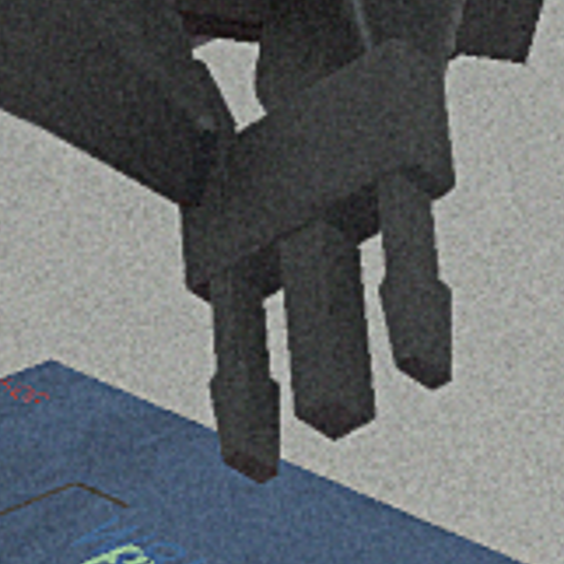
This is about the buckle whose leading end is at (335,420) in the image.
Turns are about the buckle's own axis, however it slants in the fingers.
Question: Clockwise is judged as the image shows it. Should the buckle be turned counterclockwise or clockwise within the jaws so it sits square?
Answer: counterclockwise

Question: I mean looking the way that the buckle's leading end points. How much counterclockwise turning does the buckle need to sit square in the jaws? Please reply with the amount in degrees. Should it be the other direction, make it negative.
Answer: -31

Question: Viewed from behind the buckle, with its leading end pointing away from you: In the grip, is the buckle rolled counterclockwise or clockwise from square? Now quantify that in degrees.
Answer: counterclockwise, 31 deg

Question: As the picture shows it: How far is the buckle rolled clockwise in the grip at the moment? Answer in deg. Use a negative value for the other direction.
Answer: 31
